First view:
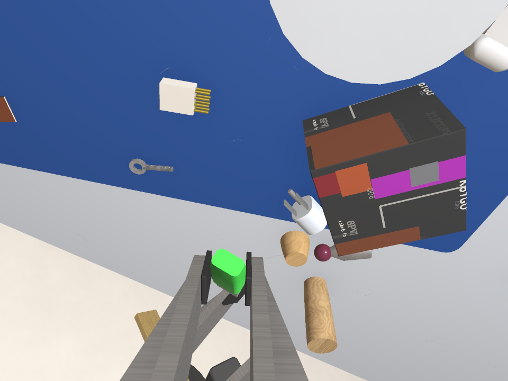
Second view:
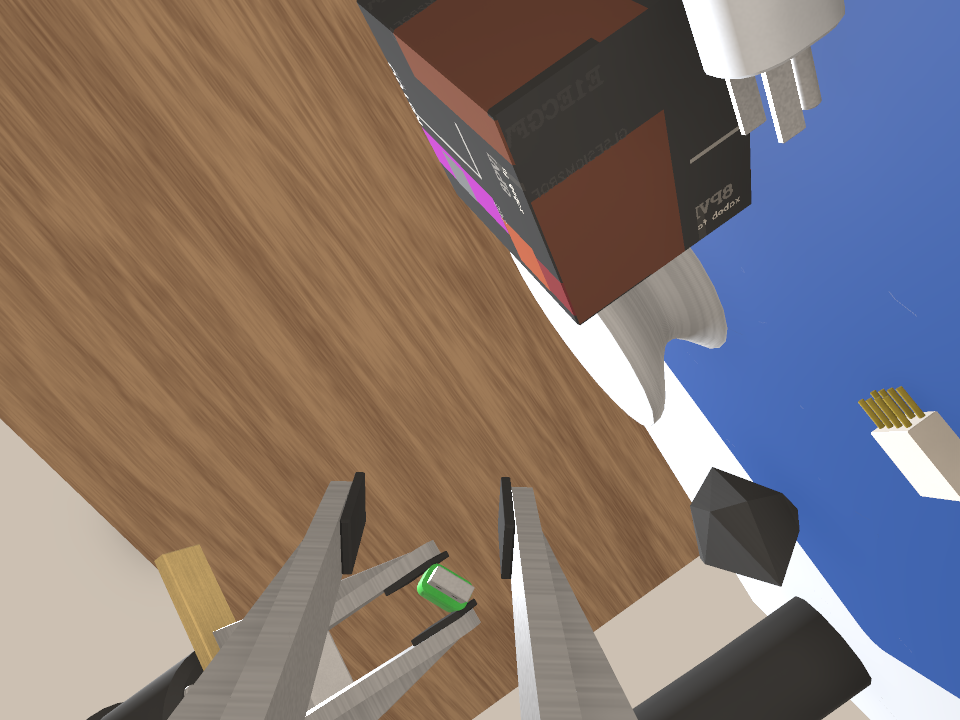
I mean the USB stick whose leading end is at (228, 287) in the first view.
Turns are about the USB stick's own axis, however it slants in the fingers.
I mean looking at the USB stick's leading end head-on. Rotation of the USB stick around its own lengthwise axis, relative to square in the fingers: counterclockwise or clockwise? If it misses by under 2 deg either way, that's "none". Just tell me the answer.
Counterclockwise

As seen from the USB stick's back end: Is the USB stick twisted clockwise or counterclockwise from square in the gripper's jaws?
Clockwise

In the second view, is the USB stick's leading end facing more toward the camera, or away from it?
Toward

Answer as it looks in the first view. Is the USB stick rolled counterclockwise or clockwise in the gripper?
Clockwise
